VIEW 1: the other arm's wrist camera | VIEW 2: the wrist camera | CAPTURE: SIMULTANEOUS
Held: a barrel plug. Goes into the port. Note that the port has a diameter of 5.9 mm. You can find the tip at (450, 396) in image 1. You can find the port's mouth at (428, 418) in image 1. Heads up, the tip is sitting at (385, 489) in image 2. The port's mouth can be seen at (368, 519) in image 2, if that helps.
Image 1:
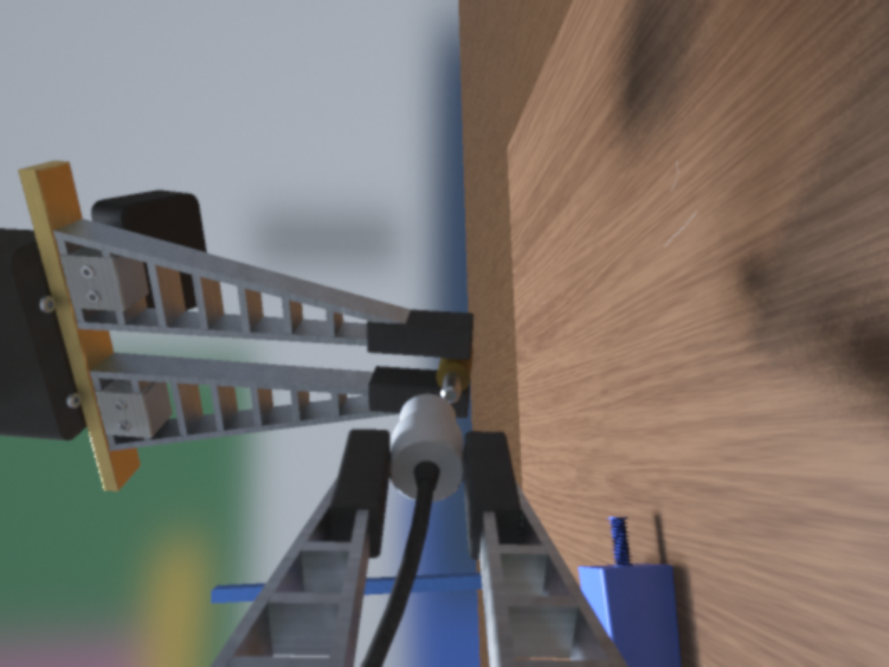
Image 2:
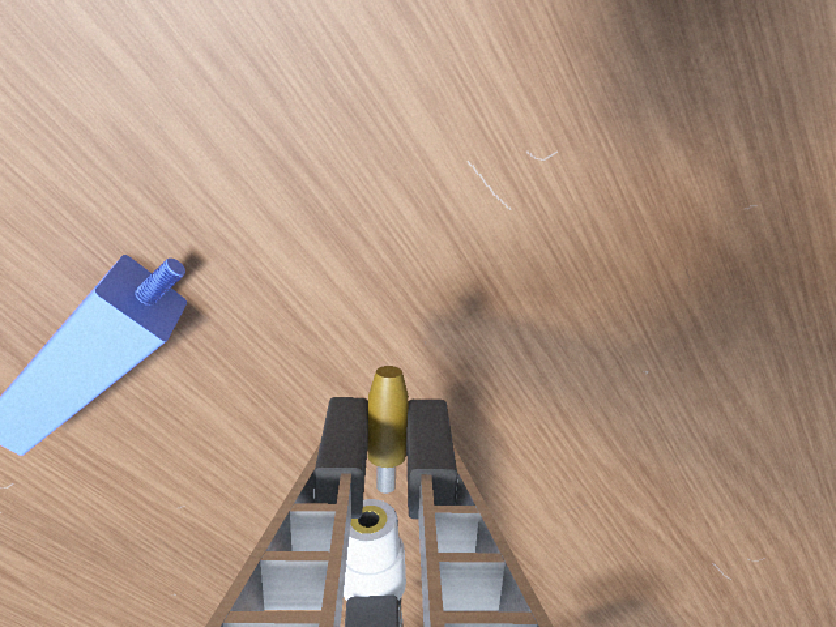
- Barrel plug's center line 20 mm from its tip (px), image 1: (455, 364)
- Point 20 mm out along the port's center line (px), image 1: (428, 387)
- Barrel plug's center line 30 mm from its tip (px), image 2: (388, 395)
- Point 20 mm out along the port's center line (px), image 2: (363, 463)
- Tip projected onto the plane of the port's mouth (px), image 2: (386, 501)
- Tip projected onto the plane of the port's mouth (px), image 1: (450, 403)
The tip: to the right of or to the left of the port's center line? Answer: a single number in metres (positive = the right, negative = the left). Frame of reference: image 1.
0.007
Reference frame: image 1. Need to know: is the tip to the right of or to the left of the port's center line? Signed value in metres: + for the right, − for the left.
0.007
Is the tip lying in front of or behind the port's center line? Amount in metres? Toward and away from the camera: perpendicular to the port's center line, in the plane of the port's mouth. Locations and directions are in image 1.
In front, 0.005 m
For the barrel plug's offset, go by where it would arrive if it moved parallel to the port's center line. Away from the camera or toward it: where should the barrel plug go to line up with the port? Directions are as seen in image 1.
Away from it
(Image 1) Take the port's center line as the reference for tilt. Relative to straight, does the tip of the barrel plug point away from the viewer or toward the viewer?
away
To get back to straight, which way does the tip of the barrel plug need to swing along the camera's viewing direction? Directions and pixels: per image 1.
Toward the camera
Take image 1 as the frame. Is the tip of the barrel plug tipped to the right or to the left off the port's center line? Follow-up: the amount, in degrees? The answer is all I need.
Left, 6°
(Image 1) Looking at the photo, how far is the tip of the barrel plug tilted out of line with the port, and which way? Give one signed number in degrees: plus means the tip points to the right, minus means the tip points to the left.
-6°
